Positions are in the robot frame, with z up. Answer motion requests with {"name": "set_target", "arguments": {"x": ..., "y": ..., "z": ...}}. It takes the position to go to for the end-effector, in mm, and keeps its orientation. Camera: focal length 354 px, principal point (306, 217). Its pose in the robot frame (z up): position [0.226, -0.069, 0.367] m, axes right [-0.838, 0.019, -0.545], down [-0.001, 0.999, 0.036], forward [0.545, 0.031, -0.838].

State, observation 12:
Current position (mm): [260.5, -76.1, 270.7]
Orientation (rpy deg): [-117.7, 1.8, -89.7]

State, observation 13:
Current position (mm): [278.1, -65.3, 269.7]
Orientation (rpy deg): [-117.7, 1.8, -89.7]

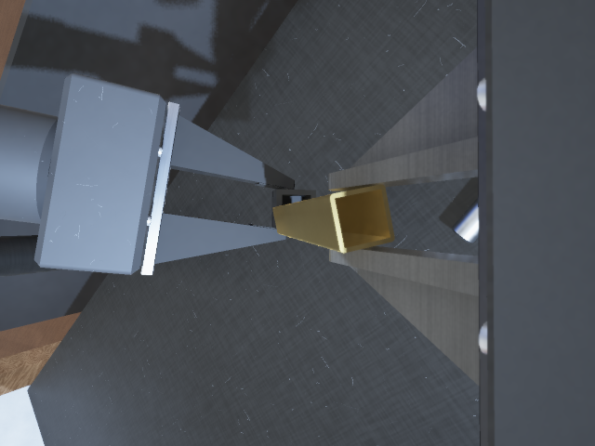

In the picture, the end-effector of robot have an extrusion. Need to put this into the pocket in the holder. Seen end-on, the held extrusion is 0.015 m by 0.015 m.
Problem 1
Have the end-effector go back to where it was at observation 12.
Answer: {"name": "set_target", "arguments": {"x": 260.5, "y": -76.1, "z": 270.7}}

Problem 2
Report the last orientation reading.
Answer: [-117.7, 1.8, -89.7]
